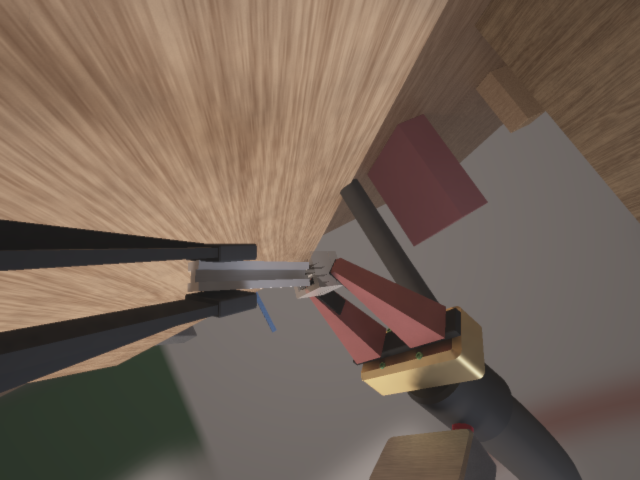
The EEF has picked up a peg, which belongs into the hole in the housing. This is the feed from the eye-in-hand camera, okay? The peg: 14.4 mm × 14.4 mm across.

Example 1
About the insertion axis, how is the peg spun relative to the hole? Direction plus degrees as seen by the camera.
CW 16°
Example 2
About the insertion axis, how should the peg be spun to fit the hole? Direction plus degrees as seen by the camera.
CCW 16°
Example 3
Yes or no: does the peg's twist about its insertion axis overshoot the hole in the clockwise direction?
Yes
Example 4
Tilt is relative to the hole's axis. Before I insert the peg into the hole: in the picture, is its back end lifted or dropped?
Lifted
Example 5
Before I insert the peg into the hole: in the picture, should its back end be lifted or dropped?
Dropped
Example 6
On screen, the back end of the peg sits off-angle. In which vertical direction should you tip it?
Down
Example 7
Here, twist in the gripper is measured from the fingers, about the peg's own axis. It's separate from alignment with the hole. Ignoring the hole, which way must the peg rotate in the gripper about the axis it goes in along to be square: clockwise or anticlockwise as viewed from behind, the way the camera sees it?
clockwise
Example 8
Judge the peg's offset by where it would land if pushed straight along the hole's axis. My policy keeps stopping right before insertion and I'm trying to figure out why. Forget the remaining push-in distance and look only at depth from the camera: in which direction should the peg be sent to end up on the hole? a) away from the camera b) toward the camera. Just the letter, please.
a
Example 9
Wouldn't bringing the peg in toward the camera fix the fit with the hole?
No
